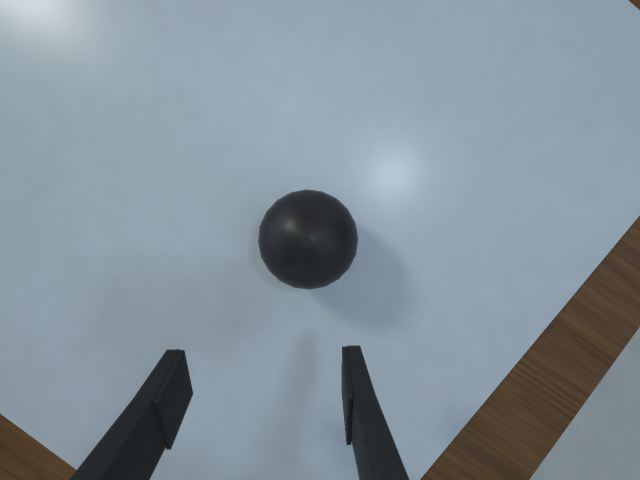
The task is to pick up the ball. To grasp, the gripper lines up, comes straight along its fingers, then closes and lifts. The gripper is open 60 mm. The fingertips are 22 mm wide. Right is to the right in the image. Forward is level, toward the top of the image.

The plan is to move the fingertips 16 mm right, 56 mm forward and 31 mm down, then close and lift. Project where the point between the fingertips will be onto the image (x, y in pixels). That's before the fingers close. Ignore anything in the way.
[308, 226]

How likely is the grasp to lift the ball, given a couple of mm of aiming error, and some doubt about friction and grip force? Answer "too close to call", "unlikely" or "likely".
likely
